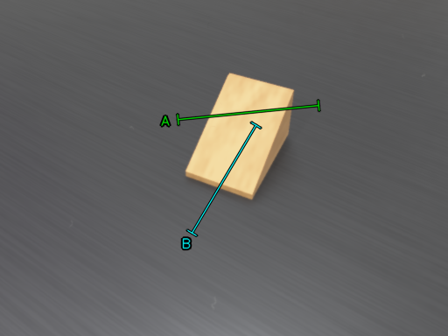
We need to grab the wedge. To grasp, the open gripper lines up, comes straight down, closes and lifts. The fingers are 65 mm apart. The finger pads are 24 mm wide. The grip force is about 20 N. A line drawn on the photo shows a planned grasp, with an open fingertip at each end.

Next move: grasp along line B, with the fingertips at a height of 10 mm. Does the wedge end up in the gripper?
No
